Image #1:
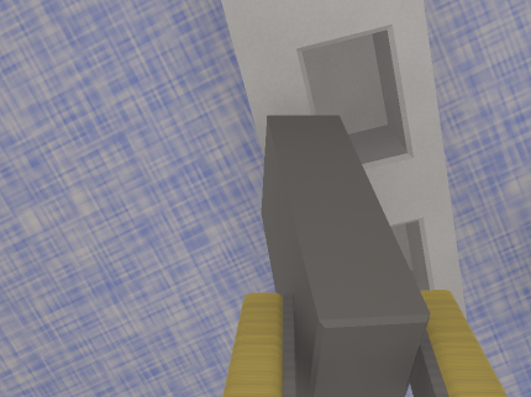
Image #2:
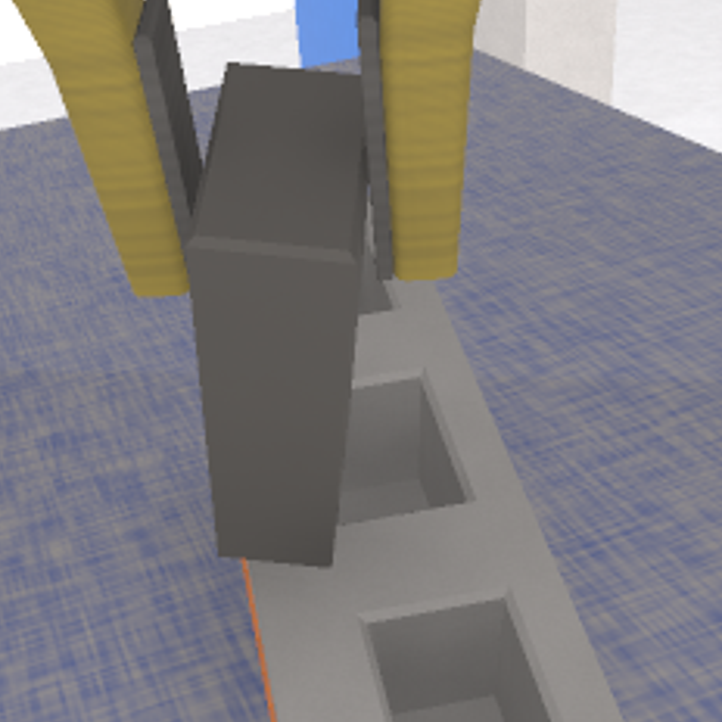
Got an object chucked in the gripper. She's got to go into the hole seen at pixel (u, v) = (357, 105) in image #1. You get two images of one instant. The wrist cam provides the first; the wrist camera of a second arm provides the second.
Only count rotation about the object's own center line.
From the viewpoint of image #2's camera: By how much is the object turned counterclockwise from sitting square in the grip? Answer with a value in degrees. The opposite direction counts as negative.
-5.2

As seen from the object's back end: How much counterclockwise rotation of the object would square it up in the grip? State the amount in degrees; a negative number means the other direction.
5.2

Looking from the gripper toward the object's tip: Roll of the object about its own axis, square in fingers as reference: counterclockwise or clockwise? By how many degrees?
Clockwise, 5.2°

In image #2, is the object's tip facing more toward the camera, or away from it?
Away
